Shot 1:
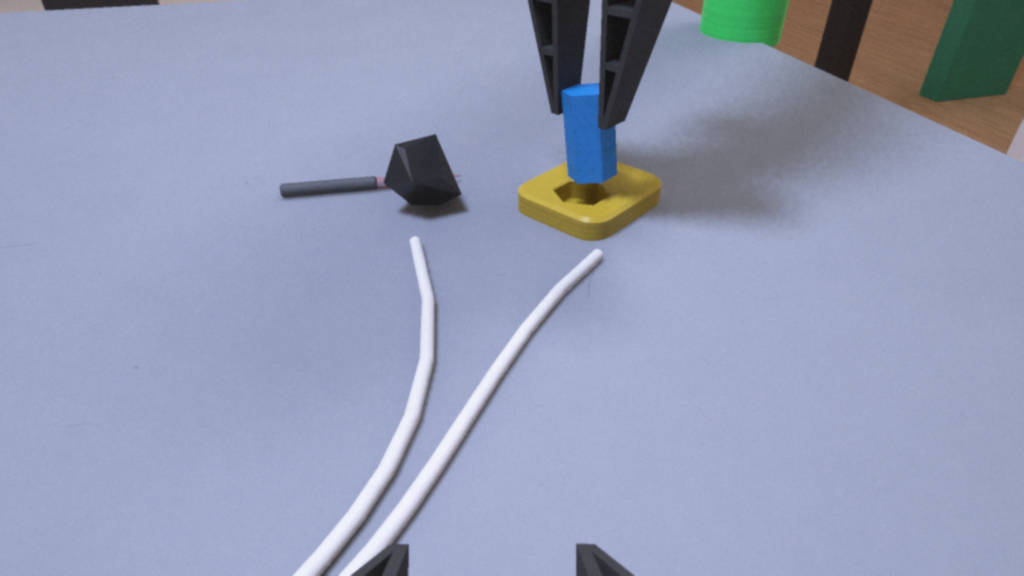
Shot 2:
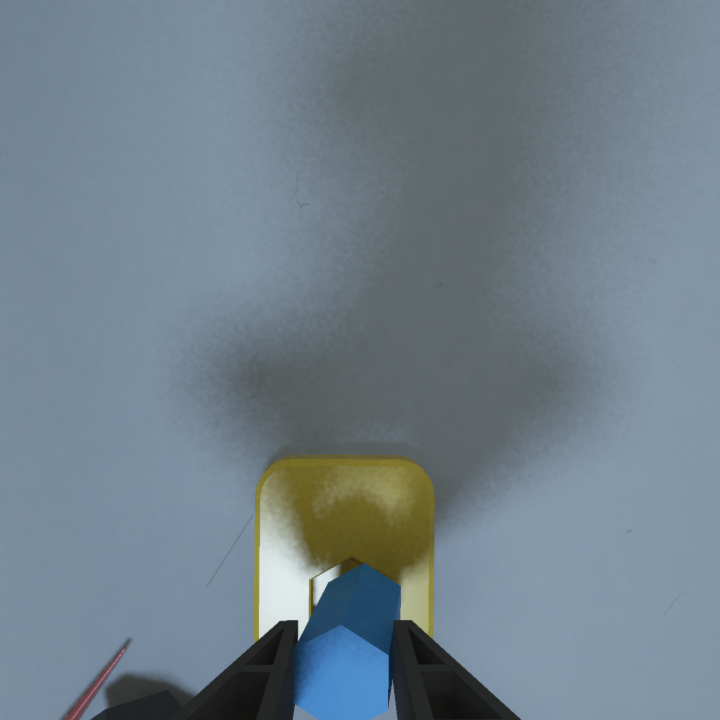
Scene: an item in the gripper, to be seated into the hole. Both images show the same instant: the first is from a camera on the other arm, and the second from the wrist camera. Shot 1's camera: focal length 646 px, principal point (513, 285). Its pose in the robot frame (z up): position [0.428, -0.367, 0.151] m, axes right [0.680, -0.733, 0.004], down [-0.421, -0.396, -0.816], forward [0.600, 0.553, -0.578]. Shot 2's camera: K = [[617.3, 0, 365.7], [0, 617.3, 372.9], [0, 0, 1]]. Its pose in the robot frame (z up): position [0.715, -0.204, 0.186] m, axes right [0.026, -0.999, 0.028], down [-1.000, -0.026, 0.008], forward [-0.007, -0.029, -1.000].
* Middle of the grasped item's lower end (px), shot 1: (592, 175)
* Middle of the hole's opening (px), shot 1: (581, 191)
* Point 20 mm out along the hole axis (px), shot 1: (584, 151)
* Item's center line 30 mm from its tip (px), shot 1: (588, 109)
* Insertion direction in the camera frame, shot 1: [0.00, 0.82, 0.58]
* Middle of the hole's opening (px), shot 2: (351, 604)
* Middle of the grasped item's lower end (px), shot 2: (364, 605)
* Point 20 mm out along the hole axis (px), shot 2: (351, 634)
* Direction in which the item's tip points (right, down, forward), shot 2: [0.12, -0.02, 0.99]
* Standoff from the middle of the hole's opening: 9 mm
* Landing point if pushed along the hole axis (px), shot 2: (363, 593)
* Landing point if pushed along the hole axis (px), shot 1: (591, 191)
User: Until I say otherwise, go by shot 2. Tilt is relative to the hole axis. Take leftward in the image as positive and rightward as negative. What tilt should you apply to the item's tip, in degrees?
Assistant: 8.6°
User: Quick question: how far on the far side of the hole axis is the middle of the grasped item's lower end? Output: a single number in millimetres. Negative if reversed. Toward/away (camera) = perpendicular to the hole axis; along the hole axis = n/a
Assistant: -3
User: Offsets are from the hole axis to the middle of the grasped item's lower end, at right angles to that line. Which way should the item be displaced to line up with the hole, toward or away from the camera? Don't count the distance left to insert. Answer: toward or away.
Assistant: away
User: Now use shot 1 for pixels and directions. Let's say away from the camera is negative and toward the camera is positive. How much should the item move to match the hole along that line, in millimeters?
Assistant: +1 mm
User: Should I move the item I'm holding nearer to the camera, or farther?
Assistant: I should move it nearer.
